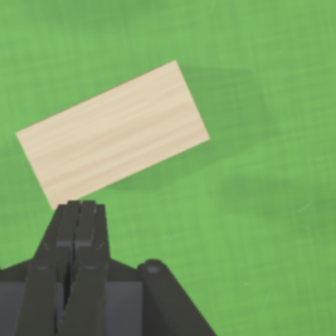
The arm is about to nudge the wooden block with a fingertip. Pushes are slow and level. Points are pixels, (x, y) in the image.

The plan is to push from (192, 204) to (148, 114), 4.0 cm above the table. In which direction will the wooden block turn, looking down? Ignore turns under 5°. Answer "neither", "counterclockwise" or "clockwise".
counterclockwise
